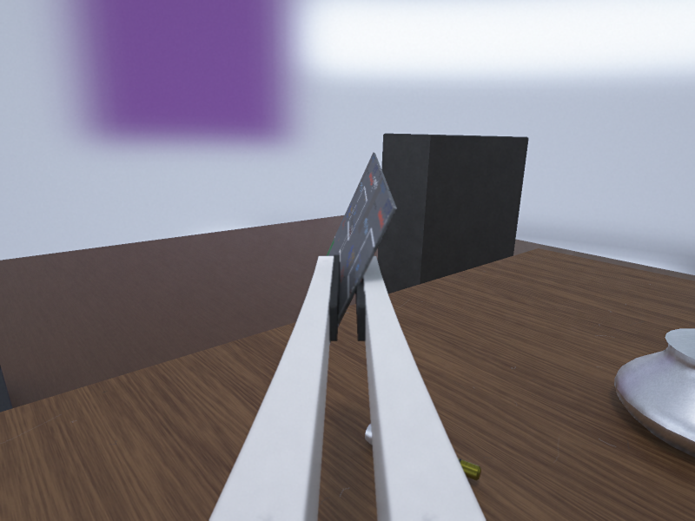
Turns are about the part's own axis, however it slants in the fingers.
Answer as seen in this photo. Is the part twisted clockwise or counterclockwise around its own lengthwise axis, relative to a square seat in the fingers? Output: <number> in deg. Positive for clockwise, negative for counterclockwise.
24
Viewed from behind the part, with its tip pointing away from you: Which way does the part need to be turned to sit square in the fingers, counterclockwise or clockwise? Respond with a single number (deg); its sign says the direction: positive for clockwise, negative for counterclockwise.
-24
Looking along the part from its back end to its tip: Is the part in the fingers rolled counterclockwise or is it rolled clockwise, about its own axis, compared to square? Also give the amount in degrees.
Clockwise, 24 deg
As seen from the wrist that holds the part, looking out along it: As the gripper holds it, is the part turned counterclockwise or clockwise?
Clockwise
